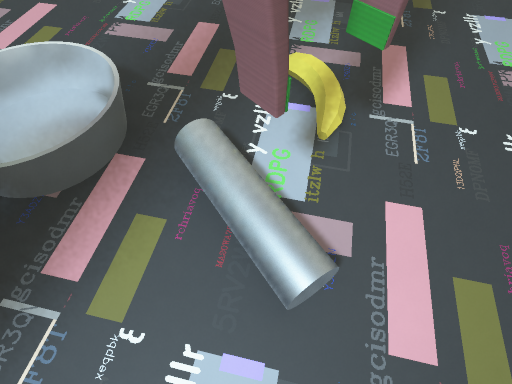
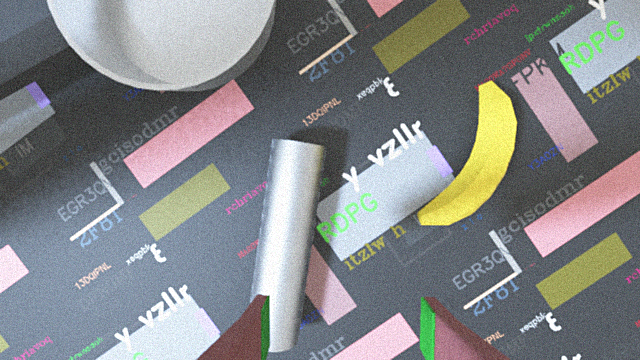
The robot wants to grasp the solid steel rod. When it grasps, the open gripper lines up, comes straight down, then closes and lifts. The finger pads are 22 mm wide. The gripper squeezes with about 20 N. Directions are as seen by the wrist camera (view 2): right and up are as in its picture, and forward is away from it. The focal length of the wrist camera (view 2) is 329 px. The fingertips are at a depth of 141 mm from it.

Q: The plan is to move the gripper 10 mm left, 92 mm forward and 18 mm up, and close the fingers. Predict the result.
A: A finger hits the solid steel rod on the way in.

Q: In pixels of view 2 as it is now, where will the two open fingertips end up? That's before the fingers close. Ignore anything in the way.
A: (275, 239) and (365, 240)

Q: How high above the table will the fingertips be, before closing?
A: 16 mm
